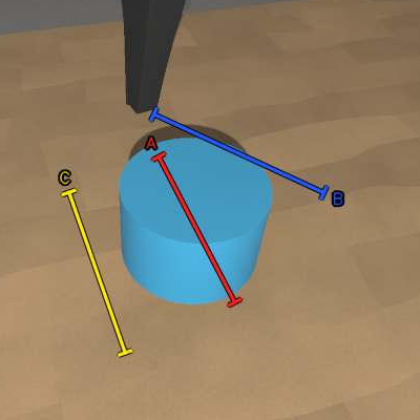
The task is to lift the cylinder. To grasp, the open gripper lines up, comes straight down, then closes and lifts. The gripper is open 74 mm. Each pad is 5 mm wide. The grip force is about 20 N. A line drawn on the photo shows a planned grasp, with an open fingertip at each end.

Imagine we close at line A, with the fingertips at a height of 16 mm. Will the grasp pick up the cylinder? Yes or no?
Yes
